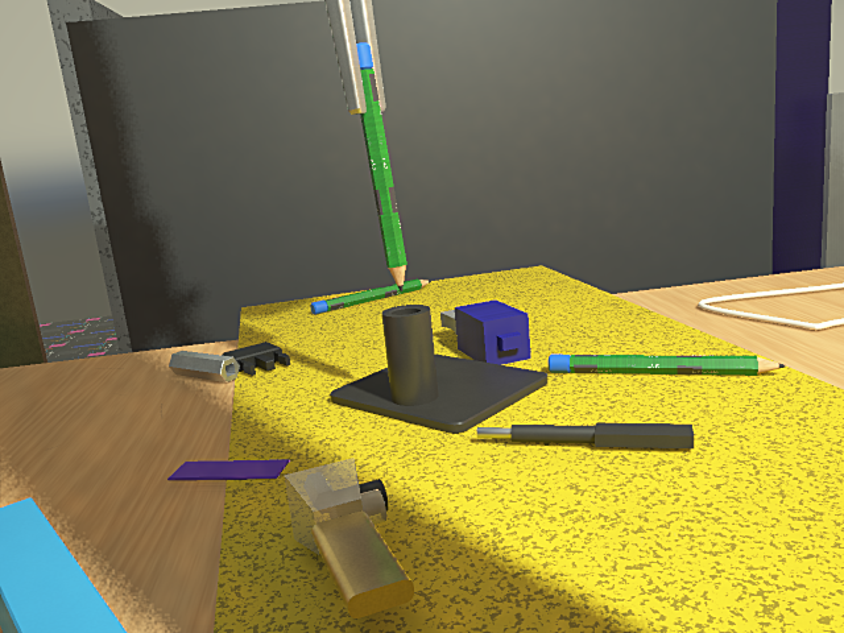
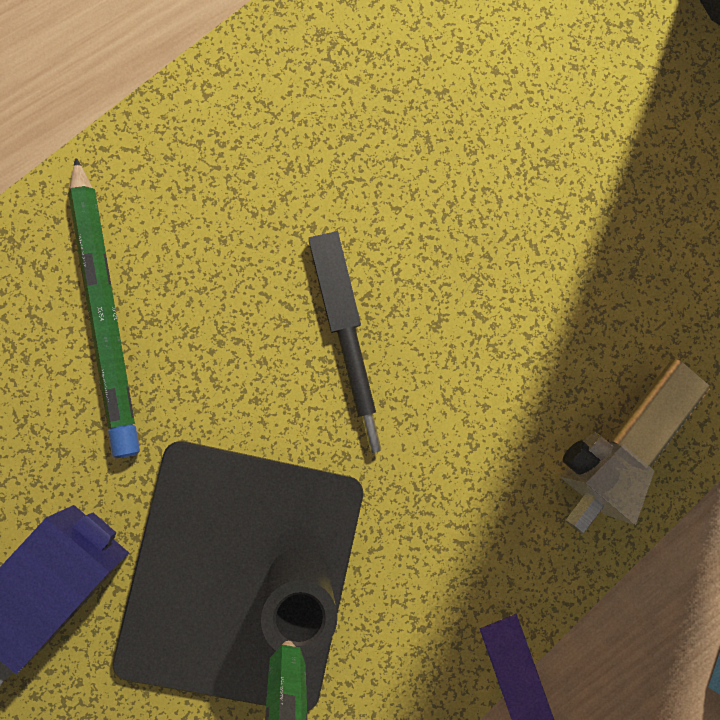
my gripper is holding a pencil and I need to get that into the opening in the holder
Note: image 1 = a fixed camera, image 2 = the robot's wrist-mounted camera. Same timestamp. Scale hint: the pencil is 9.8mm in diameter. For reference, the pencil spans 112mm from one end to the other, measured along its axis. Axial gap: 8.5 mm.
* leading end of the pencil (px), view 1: (401, 291)
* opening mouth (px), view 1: (405, 310)
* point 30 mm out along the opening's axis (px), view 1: (399, 247)
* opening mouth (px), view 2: (299, 618)
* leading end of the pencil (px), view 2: (288, 641)
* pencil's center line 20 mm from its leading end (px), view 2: (287, 675)
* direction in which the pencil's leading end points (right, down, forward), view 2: [-0.10, -0.02, 0.99]
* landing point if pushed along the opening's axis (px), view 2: (288, 630)
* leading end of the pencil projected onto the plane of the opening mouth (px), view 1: (403, 308)

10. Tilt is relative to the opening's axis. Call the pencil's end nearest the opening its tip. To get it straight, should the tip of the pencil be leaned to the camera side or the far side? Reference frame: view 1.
Lean it 2° to the far side.

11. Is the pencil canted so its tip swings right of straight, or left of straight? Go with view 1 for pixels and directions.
Right

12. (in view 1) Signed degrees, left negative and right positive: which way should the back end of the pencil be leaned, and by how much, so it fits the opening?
+4°

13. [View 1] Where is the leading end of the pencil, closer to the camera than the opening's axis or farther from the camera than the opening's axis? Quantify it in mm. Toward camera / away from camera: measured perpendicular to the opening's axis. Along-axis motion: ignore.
4.6 mm farther

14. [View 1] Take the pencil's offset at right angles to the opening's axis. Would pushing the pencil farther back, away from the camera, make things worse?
Yes

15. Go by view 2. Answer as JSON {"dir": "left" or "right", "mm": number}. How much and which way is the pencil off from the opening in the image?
{"dir": "left", "mm": 3.3}

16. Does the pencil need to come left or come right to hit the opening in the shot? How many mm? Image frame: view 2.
Right, 3.3 mm

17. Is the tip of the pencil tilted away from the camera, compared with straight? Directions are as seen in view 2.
No

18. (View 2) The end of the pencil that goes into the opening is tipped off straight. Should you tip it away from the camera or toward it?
away
